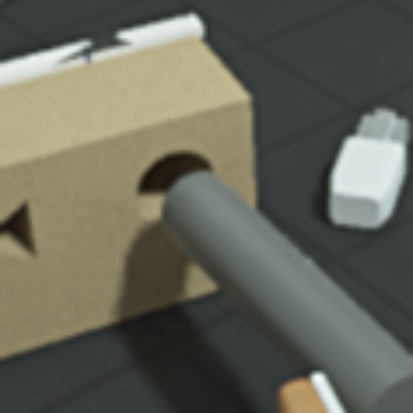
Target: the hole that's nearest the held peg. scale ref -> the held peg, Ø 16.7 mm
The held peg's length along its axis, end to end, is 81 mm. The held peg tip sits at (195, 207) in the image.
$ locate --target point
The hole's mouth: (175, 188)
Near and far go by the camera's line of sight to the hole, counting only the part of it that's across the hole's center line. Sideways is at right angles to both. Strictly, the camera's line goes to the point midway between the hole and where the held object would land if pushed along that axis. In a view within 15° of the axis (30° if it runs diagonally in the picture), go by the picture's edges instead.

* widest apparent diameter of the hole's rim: 79 px
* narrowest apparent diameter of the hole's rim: 60 px
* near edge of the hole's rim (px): (157, 162)
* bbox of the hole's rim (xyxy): [138, 154, 211, 221]
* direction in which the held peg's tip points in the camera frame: [-0.51, -0.48, 0.72]
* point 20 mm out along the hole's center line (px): (210, 237)
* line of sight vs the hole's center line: 39 degrees
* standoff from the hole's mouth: 11 mm
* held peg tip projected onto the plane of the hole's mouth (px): (176, 180)
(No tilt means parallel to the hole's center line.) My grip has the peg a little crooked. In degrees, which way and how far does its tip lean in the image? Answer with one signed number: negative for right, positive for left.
6°
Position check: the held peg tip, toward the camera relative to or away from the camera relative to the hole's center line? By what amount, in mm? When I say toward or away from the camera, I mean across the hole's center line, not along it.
toward, 1 mm
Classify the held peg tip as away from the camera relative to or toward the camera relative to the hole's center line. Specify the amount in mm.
toward, 1 mm
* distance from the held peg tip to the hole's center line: 2 mm
